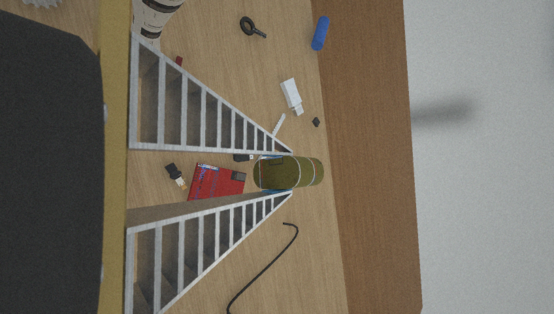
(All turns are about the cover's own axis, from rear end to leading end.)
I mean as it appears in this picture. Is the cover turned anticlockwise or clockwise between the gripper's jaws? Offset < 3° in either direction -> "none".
Anticlockwise
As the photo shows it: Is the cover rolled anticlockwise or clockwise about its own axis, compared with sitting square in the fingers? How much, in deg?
Anticlockwise, 6°
